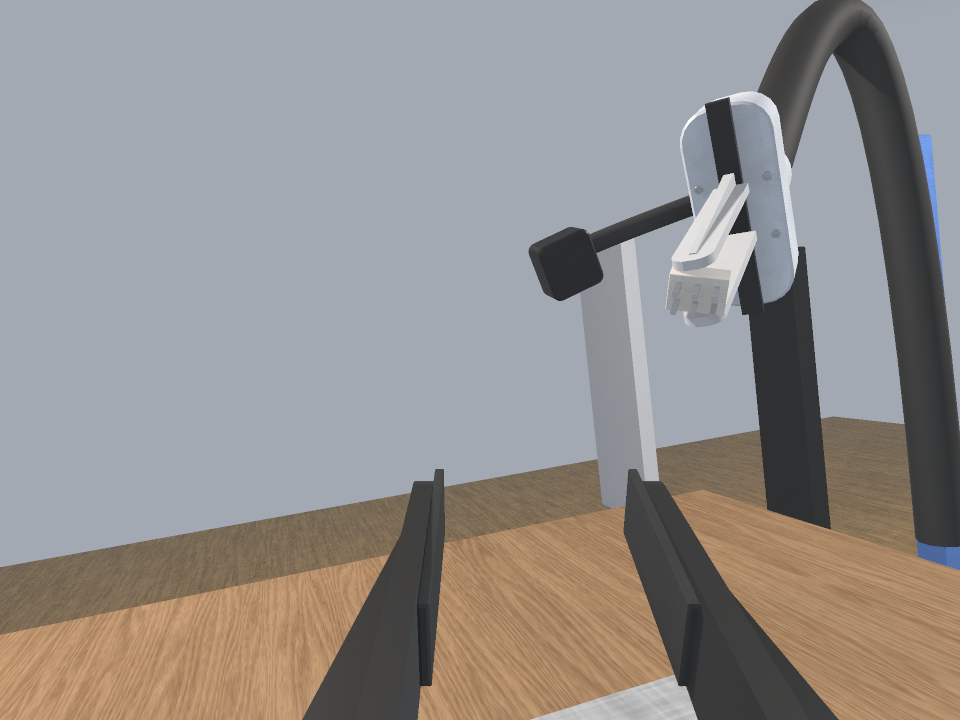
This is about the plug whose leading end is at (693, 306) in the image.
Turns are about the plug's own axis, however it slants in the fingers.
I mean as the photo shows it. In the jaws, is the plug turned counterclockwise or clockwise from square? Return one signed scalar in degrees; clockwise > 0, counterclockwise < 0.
+17
